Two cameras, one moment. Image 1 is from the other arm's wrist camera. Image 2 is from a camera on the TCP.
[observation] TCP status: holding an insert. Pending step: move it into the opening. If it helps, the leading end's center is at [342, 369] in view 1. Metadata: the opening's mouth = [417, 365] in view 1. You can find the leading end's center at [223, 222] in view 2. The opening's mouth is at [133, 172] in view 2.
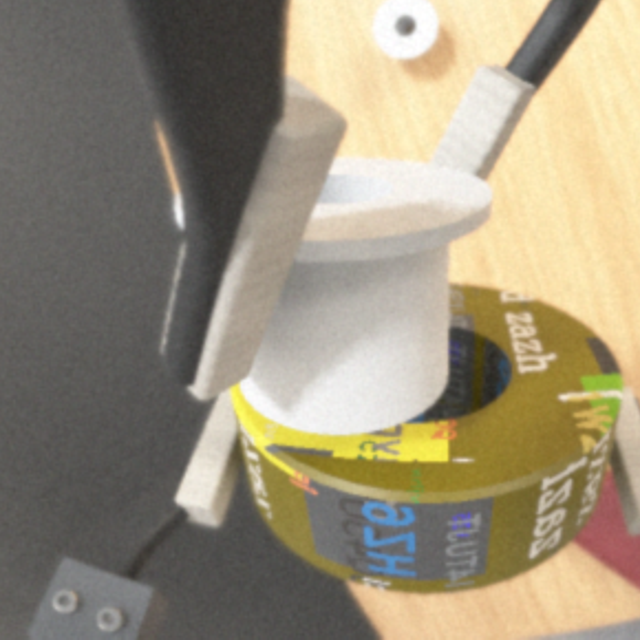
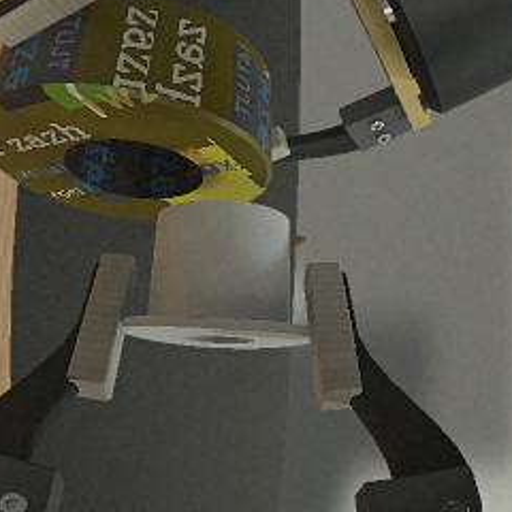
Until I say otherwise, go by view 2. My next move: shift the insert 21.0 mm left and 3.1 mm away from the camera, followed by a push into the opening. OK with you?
Yes. It's already straight, so go ahead.

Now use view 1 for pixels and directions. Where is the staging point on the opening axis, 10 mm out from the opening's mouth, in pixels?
[417, 316]

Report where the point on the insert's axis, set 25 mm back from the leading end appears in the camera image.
[333, 194]

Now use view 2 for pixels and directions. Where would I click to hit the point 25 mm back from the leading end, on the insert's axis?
[217, 335]

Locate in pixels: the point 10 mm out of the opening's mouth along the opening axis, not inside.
[127, 212]

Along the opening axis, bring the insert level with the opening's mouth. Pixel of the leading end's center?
[225, 176]

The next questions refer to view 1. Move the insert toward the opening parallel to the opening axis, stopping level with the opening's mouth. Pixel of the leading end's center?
[348, 431]
